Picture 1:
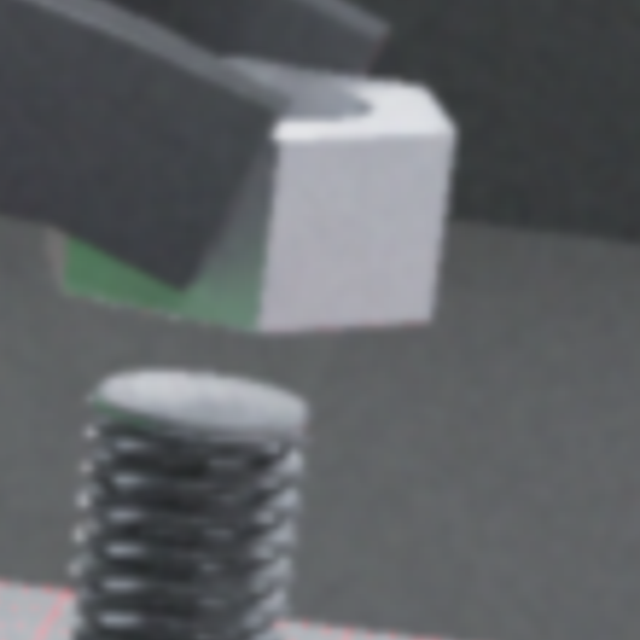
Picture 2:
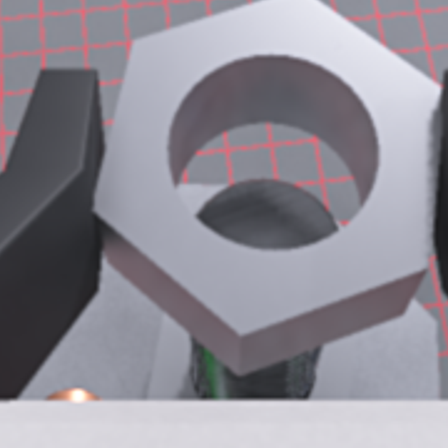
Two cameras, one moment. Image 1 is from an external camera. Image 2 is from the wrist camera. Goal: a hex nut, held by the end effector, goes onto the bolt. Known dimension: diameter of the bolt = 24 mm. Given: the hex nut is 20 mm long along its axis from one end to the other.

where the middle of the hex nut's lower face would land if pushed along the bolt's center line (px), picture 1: (219, 401)
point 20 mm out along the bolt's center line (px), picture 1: (223, 216)
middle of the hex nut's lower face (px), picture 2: (267, 208)
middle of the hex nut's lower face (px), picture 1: (233, 285)
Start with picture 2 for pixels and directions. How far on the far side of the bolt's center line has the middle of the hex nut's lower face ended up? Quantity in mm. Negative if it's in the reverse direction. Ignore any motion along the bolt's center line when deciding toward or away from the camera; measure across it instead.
+1.9
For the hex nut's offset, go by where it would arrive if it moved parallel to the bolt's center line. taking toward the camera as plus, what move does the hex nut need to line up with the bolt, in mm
+1.9 mm
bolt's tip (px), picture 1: (202, 398)
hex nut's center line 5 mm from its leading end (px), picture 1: (239, 239)
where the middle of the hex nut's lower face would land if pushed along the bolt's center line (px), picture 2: (264, 239)
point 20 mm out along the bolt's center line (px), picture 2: (269, 203)
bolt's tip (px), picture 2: (264, 252)
